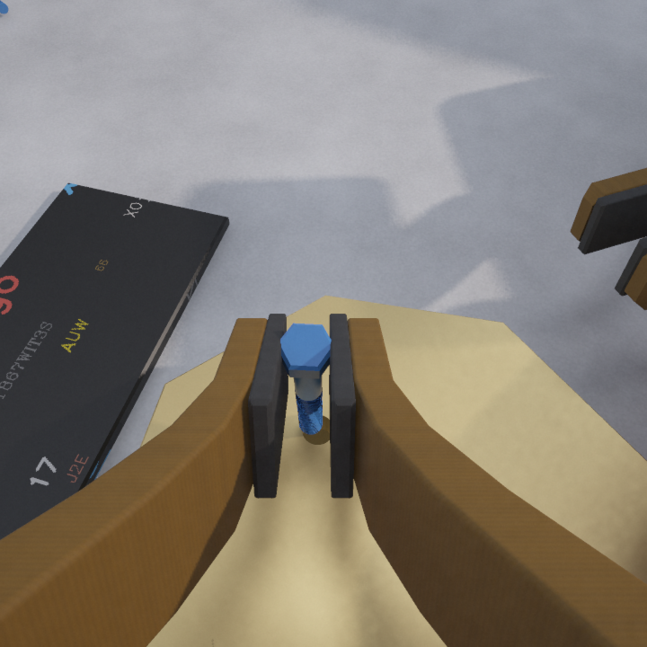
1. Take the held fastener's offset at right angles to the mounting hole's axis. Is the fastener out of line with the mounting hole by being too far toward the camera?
No
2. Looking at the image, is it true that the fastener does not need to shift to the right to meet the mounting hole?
No
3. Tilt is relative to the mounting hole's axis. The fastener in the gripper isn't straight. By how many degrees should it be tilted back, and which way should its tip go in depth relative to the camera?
4°, tip toward the camera
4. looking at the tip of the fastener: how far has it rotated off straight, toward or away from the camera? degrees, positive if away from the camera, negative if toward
+4°
